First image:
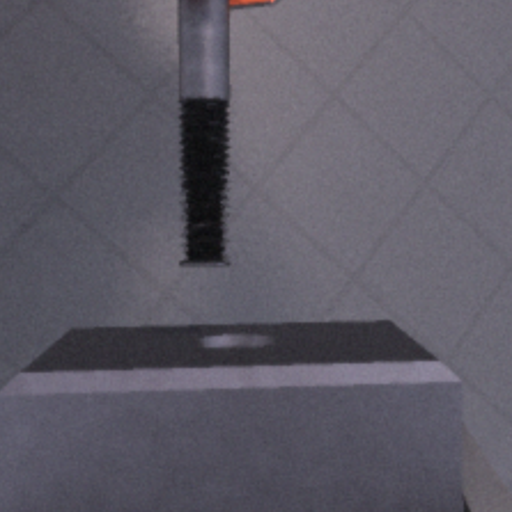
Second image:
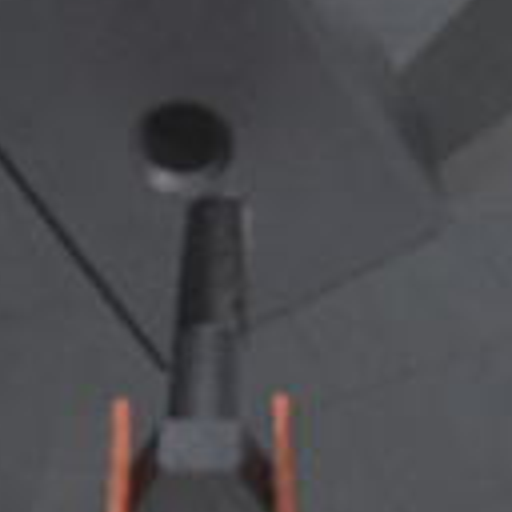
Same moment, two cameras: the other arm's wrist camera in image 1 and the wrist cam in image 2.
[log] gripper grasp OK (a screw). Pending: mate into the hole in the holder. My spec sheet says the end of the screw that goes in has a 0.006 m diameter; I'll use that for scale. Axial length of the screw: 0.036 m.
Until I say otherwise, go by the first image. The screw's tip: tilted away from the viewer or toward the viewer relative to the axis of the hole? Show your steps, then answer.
If it were straight, the screw would be seen about 85° from end-on
It's seen about 89° from end-on
Its rear end leans 89 - 85 = 4° away from the viewer, so its tip points toward the viewer
Final answer: toward

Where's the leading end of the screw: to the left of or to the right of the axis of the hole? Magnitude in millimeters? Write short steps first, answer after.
Tip at (205, 265), hole at (234, 341)
Gap along the axis ≈ 8.9 mm
Pushed straight in, it lands at (206, 344)
Its miss has a component of 28.6 px to the left
Scale that way ≈ 8.84 px/mm
Offset = 28.6 / 8.84 = 3.2 mm
Final answer: left, 3.2 mm

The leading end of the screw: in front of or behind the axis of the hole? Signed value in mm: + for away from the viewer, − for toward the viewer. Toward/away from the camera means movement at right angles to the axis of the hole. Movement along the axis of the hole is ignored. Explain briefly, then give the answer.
The first image: tip at (205, 265), hole at (234, 341)
The second image: tip at (217, 216), hole at (181, 146)
Let g be the gap along the axis, d the offset away from the first image's camera, and s the offset to the right in the first image
s ≈ -3.2 mm
In the first image it looks 8.5 mm out along the axis: 0.99 g + 0.16 d = 8.5
In the second image it looks 3.2 mm across the axis (right is positive): -0.84 d - 0.54 s = 3.2
Solving: g = 8.9 mm, d = -1.8 mm
Final answer: -1.8
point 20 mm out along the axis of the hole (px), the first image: (232, 168)
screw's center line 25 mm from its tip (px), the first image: (204, 46)
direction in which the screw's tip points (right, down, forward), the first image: [0.01, 1.00, -0.05]
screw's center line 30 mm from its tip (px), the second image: (203, 455)
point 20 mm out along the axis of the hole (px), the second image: (180, 272)
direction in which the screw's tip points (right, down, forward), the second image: [-0.02, -0.46, 0.89]
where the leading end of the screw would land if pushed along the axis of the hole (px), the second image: (216, 163)

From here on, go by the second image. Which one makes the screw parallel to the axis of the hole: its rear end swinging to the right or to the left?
right

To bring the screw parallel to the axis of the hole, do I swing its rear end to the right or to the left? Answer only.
right
